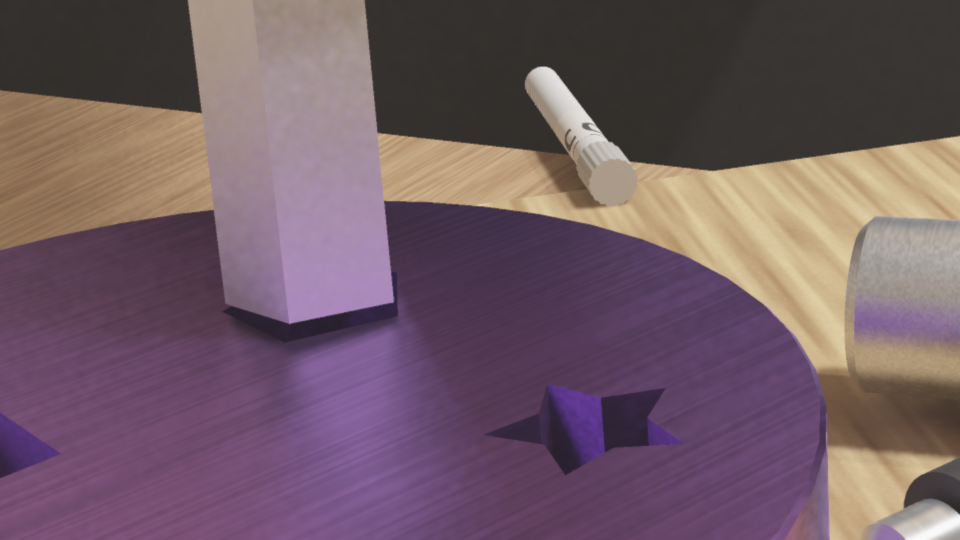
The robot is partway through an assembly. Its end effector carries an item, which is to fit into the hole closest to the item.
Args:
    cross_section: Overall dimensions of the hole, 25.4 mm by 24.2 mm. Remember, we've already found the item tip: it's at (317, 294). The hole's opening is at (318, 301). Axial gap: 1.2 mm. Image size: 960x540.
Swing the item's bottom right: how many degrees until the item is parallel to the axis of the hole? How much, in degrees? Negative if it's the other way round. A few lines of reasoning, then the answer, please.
Bottom at (317, 294)
30 mm back along its center line: (293, 78)
If it were straight, that would be at (289, 84)
The difference has a component of 5.0 px right
At about 7.62 px/mm, that's 5.0 / 7.62 = 0.7 mm
Its top leans asin(0.7 / 30) = 1° that way, so its bottom points left
Answer: 1
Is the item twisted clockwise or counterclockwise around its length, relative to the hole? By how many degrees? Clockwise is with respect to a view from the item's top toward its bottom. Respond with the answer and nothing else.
3 degrees counterclockwise
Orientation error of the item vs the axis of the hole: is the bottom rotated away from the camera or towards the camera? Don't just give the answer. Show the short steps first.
If it were straight, the item would be seen about 68° from end-on
It's seen about 73° from end-on
Its top leans 73 - 68 = 5° away from the camera, so its bottom points towards the camera
Answer: towards
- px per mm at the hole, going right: 7.3
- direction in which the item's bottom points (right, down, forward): [0.08, 0.96, 0.28]
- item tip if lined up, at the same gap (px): (317, 293)
